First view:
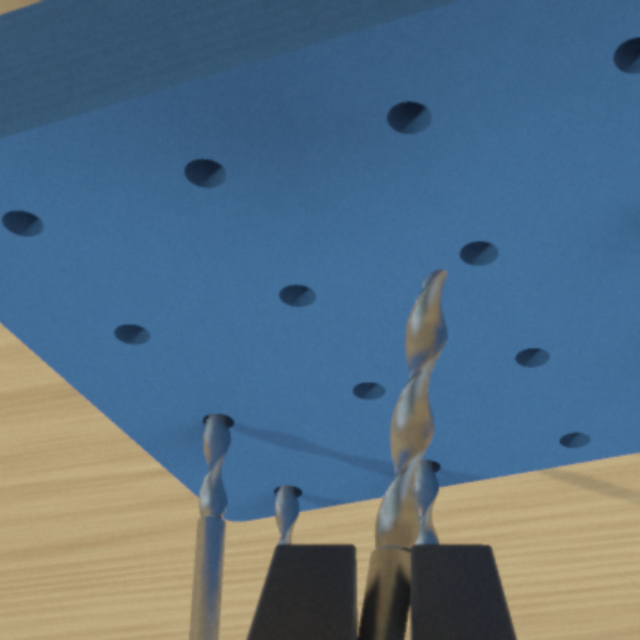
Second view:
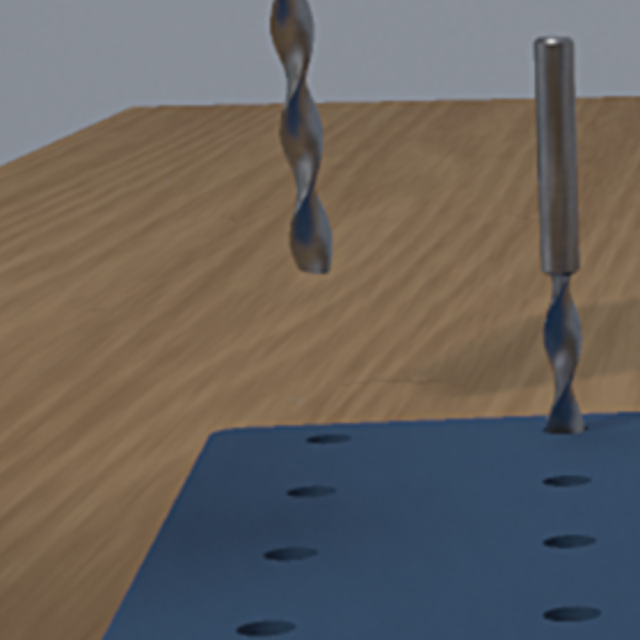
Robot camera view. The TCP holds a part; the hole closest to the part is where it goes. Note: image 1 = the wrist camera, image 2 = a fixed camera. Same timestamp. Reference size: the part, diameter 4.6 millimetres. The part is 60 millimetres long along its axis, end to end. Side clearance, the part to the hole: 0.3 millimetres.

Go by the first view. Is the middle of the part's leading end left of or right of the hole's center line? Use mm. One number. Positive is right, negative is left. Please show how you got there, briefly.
Leading end at (434, 280), hole at (409, 118)
Gap along the axis ≈ 23.0 mm
Pushed straight in, it lands at (432, 117)
Its miss has a component of 23.3 px right
Scale that way ≈ 8.64 px/mm
Offset = 23.3 / 8.64 = 2.7 mm
=> 2.7
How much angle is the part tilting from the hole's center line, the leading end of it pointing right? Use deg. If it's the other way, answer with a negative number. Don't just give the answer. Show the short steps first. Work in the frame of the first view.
Leading end at (434, 280)
30 mm back along its center line: (397, 527)
If it were straight, that would be at (437, 528)
The difference has a component of 40.0 px left
At about 10.07 px/mm, that's 40.0 / 10.07 = 4.0 mm
Its back end leans asin(4.0 / 30) = 8° that way, so its leading end points right
=> 8
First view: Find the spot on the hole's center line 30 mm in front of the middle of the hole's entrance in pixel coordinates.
(410, 335)
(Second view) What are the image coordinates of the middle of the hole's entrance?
(311, 491)
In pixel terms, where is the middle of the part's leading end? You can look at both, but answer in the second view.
(313, 270)
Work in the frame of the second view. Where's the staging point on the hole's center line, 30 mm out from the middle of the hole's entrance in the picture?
(301, 207)
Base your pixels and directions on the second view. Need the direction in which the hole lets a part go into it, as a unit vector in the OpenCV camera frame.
[0.02, 1.00, 0.09]
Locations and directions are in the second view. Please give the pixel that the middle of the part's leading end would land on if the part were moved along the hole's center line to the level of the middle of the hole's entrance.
(321, 485)
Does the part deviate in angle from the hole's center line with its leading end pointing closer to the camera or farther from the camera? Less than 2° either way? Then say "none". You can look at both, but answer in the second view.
farther
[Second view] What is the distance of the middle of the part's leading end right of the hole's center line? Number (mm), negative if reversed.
1.0
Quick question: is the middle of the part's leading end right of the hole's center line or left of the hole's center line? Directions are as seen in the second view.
right
